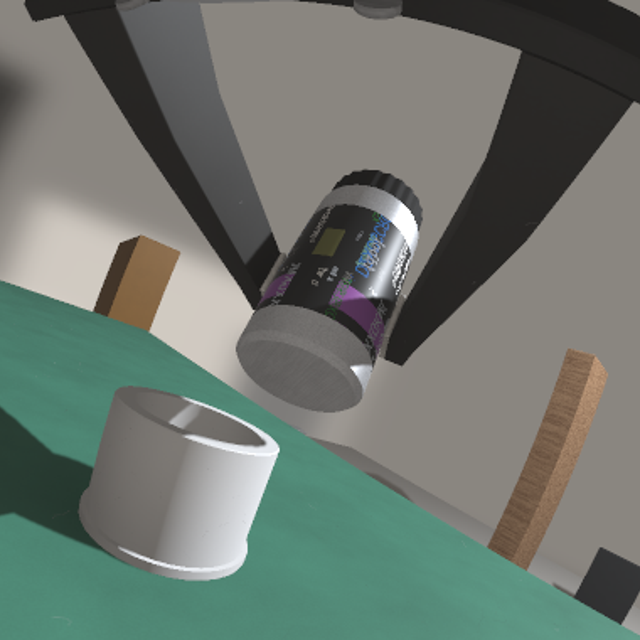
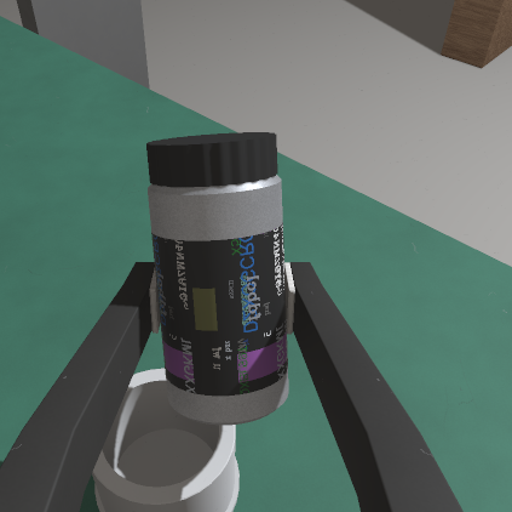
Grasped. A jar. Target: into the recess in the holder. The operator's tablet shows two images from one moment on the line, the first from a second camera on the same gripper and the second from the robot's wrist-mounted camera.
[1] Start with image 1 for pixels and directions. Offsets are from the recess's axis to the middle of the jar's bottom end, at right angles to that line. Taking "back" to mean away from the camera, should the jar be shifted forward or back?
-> back

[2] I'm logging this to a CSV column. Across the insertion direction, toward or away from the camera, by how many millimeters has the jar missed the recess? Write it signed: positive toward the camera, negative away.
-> 8.1

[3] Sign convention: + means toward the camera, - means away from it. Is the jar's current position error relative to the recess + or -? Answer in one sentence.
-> The error is +.

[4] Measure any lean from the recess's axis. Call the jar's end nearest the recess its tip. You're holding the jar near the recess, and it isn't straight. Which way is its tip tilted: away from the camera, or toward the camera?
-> toward

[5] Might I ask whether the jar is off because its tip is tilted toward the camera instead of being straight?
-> Yes

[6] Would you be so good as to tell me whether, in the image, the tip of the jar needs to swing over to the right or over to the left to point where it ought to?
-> It needs to swing 5° over to the right.

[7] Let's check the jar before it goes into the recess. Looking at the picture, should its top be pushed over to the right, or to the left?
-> Left

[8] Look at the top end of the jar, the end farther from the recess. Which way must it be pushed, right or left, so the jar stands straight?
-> Left

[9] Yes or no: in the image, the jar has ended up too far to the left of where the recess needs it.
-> No

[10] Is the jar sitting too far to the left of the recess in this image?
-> No
